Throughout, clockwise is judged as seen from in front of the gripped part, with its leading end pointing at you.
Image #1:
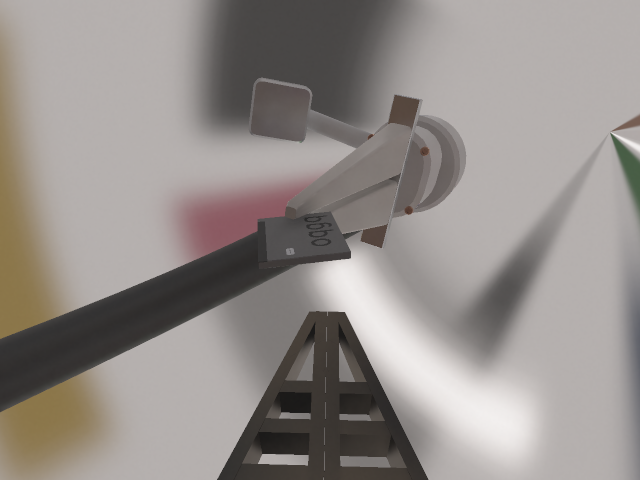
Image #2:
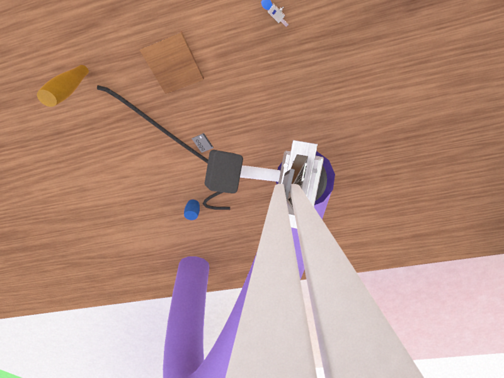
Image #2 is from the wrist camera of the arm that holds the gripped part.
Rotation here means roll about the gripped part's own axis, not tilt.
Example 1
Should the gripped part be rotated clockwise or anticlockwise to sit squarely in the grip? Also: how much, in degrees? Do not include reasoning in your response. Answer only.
clockwise, 13.7 degrees
